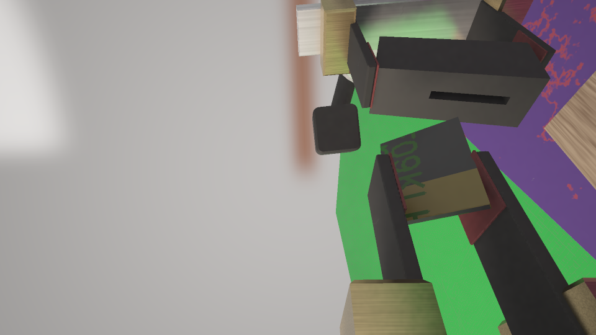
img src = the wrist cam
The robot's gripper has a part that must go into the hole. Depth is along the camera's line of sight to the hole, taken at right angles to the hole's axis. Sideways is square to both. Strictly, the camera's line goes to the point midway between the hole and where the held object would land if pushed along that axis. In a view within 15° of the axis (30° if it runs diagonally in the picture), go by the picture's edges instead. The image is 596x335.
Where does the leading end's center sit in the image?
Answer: (417, 133)
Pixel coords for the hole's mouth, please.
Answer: (468, 97)
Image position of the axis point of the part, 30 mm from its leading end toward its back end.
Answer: (433, 210)
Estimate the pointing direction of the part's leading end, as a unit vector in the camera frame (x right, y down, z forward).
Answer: [0.15, -0.73, 0.67]
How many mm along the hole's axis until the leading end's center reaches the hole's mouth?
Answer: 19.7 mm
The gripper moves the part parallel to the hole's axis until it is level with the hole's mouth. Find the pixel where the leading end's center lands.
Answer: (415, 97)
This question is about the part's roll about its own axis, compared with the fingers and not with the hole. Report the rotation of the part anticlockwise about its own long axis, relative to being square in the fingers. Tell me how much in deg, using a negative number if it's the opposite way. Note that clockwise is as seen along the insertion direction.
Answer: 31.5
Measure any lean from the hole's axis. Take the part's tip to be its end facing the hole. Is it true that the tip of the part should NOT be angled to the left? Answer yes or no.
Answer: yes
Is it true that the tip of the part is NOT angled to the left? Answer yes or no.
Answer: no
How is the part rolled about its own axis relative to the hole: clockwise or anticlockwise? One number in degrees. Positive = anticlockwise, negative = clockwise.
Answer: 31.8
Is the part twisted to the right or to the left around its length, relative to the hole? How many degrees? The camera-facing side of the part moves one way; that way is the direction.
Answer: left, 31.8°
